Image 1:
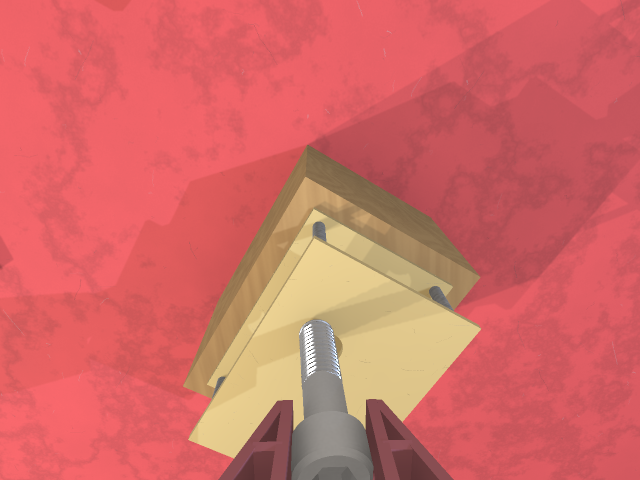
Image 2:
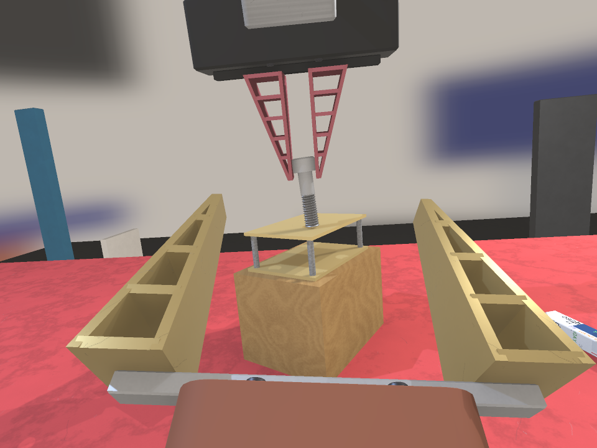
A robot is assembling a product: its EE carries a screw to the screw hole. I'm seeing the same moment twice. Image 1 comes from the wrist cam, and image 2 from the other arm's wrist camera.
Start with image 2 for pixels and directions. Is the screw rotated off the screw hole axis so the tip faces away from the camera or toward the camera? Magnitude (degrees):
1° toward
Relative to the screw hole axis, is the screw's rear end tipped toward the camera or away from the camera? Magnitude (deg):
1° away
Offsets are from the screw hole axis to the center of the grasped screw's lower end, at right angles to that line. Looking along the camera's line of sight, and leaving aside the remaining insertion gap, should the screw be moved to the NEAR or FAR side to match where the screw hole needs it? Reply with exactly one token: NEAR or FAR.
FAR
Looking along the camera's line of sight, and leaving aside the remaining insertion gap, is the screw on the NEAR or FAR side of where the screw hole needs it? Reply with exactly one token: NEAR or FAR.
NEAR
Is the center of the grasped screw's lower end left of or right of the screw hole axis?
Right
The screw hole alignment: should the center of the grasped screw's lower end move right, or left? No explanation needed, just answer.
Left
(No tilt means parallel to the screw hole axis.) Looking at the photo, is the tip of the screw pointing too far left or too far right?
It's pointing too far right.
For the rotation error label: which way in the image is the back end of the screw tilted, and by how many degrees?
Left, 3°
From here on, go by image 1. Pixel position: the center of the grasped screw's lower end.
(316, 333)
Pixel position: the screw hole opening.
(323, 348)
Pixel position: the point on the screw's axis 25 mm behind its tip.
(322, 384)
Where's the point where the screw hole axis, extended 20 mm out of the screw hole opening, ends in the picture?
(325, 387)
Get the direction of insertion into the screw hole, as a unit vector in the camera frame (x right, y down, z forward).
[-0.02, -0.37, 0.93]
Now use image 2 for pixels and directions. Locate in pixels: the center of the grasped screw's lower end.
(312, 226)
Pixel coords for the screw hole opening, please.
(309, 226)
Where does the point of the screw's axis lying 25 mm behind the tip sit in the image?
(308, 195)
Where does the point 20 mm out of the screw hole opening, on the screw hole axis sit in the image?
(307, 202)
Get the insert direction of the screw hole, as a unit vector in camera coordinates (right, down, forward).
[0.08, 0.98, 0.18]
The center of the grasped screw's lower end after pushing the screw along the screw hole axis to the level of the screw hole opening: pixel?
(312, 228)
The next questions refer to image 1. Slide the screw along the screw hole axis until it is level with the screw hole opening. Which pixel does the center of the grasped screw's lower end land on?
(316, 330)
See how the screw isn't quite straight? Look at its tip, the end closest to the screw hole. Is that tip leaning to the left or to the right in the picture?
Left
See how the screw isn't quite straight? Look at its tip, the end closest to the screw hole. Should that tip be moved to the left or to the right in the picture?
Right
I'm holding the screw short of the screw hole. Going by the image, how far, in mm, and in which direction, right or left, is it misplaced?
2 mm, left
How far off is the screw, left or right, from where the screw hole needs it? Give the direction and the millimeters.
2 mm left
